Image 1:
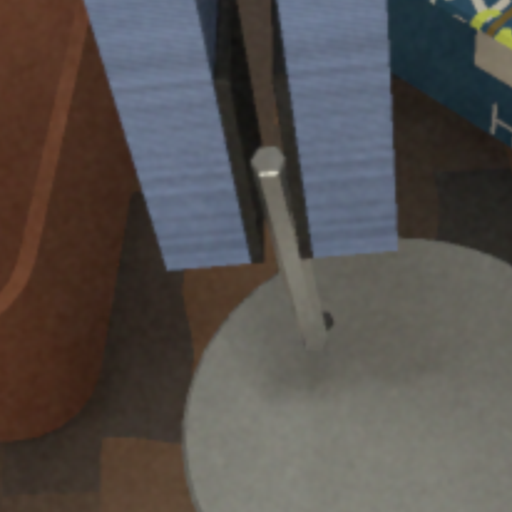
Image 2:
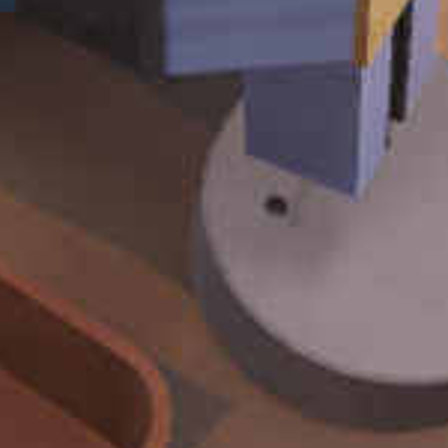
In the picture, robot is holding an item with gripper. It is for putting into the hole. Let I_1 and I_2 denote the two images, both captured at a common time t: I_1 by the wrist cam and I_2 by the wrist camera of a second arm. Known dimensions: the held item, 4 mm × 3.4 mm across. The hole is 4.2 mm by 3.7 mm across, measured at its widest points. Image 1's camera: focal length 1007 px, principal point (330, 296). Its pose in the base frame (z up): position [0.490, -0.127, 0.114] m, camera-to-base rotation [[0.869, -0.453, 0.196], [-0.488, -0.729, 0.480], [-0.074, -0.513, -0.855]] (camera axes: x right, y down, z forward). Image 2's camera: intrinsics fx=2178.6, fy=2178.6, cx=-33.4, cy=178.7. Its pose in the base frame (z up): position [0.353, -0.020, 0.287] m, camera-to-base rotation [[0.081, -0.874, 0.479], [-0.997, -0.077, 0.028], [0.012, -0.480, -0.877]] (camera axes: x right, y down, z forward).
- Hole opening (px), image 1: (320, 322)
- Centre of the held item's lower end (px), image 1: (314, 339)
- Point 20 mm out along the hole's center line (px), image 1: (307, 245)
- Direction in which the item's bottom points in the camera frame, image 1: [0.09, 0.43, 0.90]
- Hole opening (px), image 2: (275, 206)
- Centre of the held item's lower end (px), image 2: (296, 217)
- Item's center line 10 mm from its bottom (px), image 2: (310, 190)
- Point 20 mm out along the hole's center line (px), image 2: (294, 143)
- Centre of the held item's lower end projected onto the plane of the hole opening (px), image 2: (294, 222)
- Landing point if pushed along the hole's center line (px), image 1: (315, 345)
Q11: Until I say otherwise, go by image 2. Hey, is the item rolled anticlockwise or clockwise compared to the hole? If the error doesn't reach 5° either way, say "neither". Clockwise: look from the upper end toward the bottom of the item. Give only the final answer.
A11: Anticlockwise
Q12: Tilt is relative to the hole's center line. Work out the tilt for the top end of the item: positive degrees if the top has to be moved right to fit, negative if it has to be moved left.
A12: -5°
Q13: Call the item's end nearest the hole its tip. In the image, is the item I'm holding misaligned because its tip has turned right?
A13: No
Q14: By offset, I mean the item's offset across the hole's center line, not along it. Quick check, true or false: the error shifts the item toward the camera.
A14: True
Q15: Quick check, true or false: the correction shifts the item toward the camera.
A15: False
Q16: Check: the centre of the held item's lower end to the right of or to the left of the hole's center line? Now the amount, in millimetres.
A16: 3.5 mm right
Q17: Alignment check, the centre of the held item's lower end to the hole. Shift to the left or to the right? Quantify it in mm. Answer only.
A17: 3.5 mm left
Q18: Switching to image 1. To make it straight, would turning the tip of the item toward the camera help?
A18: Yes
